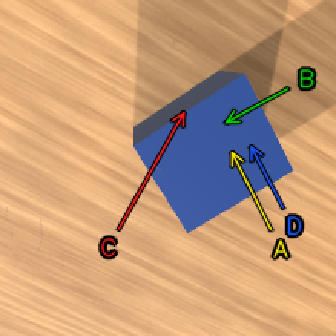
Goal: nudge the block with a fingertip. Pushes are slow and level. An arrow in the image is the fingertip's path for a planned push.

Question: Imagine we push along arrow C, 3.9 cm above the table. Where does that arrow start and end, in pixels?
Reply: From [118, 229] to [183, 112]

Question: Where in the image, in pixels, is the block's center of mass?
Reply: [204, 146]

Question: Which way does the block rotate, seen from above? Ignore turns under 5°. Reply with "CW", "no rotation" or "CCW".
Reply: CW
